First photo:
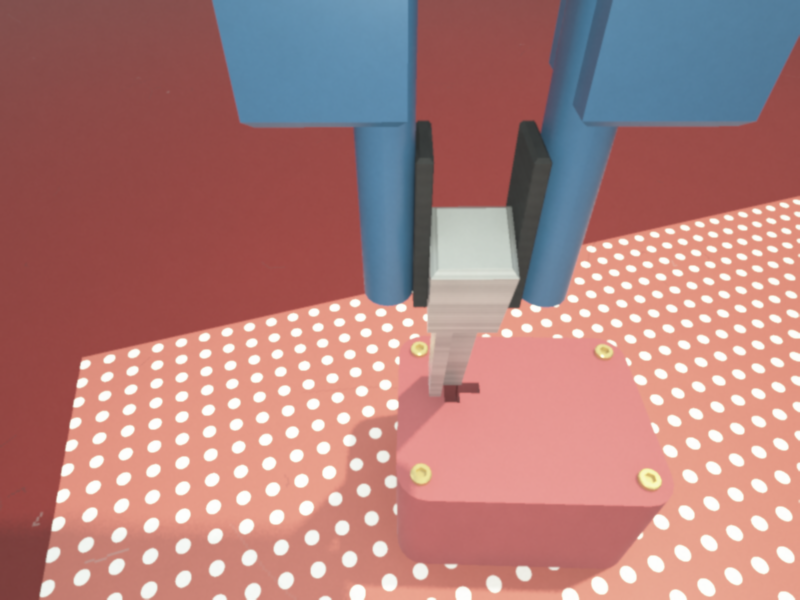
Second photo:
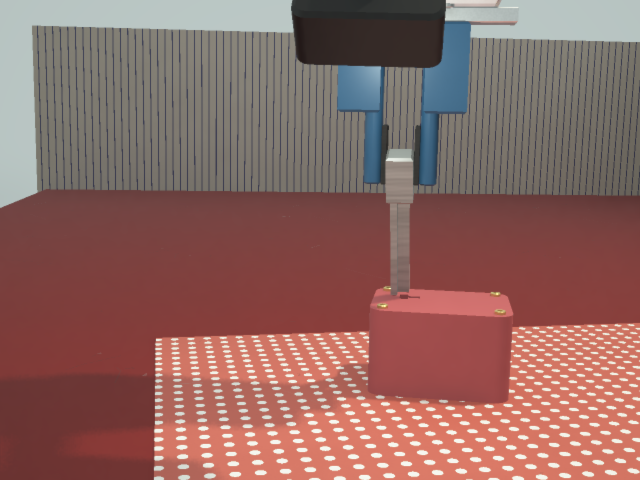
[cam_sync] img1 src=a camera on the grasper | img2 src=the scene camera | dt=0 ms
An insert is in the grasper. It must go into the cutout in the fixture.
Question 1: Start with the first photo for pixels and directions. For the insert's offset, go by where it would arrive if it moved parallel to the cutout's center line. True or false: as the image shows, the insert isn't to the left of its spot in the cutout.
False
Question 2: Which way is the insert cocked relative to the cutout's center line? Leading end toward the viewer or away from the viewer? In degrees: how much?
away, 20 degrees
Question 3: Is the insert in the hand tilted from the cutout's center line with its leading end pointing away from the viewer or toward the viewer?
away
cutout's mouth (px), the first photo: (461,387)
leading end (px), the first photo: (444,380)
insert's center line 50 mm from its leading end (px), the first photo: (462,294)
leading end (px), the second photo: (400,290)
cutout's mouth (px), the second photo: (409,296)
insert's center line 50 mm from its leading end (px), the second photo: (400,191)
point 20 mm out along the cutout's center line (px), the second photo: (411,253)
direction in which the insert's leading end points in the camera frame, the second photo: [0.05, 0.87, 0.48]
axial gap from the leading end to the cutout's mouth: 3 mm
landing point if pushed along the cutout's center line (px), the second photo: (400,296)
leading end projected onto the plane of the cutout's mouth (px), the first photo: (444,386)
